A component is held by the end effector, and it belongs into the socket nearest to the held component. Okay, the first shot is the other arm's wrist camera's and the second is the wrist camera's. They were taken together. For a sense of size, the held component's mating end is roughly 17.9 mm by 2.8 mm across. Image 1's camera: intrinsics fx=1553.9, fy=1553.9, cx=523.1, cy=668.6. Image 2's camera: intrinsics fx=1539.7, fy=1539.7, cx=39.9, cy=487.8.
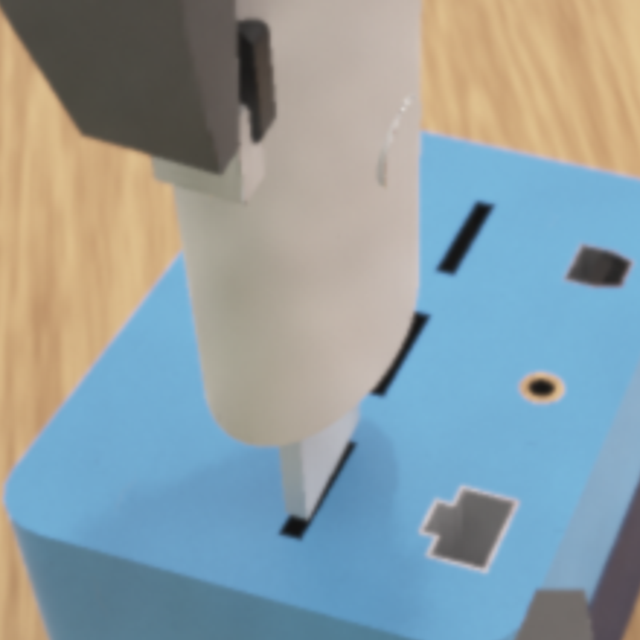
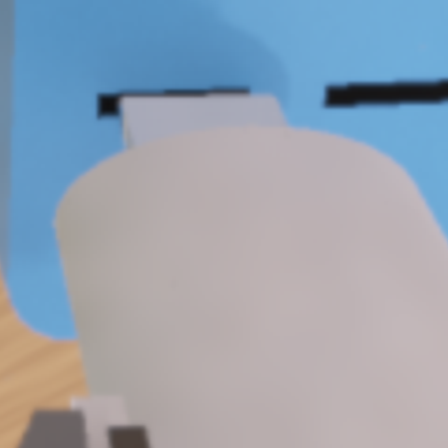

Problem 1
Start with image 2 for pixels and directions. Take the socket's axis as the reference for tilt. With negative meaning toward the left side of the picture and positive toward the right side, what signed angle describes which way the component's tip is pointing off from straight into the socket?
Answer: +5°
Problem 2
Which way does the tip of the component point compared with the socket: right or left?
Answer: Right
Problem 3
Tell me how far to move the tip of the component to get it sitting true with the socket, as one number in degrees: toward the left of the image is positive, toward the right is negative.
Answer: 5°
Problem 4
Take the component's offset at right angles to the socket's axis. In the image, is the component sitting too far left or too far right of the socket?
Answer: Right
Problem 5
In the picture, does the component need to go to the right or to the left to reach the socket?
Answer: It needs to go to the left.
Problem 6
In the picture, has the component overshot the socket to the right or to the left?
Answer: It has overshot to the right.
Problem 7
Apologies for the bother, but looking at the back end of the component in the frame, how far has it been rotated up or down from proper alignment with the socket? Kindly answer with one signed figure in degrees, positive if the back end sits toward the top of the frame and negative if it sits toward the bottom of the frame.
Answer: -3°
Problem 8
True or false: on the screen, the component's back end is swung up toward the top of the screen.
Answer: False
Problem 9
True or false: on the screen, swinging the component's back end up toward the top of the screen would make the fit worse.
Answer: False
